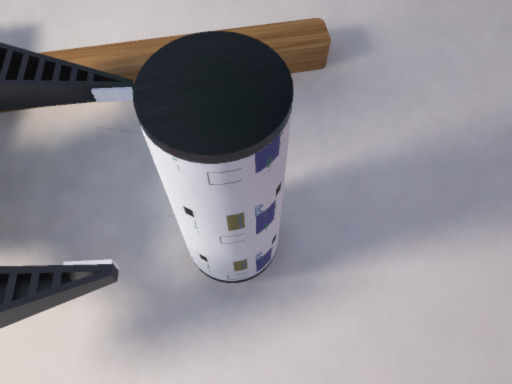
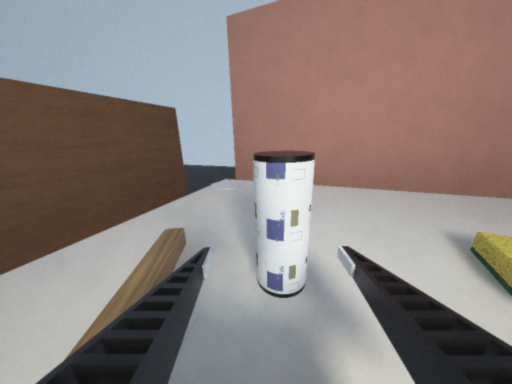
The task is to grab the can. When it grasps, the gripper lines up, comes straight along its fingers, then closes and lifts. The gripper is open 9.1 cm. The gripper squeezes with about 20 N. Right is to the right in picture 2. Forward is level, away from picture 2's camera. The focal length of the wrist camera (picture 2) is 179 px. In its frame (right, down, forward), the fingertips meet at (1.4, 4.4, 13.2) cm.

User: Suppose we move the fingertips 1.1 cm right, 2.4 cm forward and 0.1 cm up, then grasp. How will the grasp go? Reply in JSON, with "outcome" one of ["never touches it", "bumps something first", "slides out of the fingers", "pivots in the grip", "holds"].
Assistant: {"outcome": "slides out of the fingers"}

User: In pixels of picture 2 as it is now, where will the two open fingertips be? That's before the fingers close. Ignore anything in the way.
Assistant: (232, 233) and (338, 232)

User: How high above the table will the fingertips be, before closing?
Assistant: 6.8 cm

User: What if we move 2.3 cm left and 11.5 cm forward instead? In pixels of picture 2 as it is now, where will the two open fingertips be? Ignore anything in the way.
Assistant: (216, 200) and (283, 199)

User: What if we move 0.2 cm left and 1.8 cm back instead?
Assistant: (205, 269) and (347, 268)
